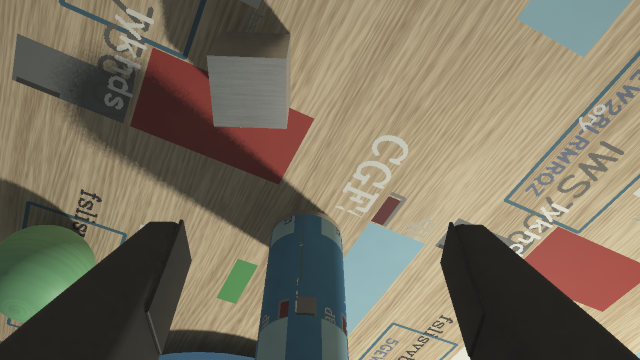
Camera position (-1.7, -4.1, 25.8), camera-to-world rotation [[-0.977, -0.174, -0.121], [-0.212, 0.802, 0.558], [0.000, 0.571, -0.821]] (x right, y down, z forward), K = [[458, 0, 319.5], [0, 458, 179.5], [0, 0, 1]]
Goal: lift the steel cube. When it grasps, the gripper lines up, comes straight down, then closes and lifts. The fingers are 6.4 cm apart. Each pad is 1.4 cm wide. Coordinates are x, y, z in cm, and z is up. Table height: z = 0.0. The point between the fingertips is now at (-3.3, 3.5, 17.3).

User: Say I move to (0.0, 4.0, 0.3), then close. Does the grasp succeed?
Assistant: Yes
